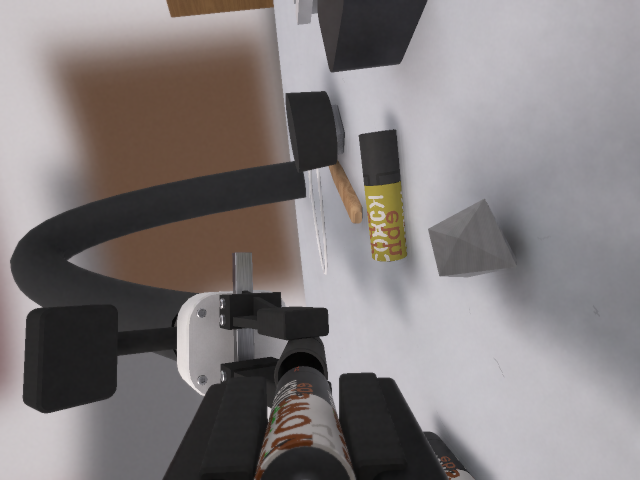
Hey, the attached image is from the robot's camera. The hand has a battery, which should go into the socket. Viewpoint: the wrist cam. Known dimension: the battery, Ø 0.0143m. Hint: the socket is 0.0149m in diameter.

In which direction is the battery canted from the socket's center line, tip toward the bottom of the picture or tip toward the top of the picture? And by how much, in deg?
0 degrees
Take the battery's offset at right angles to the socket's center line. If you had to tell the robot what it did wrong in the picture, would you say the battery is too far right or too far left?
I'd say it's too far right.
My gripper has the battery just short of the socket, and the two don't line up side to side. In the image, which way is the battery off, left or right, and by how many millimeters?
Right, 1.4 mm
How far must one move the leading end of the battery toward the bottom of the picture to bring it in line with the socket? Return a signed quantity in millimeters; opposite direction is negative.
0.5
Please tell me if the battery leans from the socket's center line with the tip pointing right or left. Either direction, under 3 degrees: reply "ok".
ok
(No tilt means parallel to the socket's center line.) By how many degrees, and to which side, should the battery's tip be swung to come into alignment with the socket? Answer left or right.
2 degrees, right
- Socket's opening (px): x=301, y=375
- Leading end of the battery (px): x=303, y=394
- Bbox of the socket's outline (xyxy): [277, 351, 324, 399]
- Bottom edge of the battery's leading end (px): x=303, y=422
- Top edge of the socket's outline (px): x=301, y=351
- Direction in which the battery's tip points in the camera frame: [-0.05, 0.12, 0.99]
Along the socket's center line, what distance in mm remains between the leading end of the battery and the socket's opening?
Hard to tell when looking along the axis: probably 18 to 32 mm. A look from the side would help.
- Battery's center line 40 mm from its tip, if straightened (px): x=295, y=464
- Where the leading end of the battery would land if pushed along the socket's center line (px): x=305, y=374
